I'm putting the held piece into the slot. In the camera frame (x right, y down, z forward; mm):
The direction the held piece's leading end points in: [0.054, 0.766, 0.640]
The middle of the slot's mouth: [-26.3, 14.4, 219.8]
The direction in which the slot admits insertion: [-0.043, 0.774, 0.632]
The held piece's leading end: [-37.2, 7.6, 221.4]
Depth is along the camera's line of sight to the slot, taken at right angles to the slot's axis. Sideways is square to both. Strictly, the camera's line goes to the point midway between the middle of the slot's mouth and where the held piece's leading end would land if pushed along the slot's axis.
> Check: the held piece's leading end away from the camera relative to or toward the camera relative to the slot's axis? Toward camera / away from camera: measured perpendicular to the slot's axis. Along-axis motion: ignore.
Away

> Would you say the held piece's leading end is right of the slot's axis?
No

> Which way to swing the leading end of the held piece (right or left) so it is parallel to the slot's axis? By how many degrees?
Left, 6 degrees
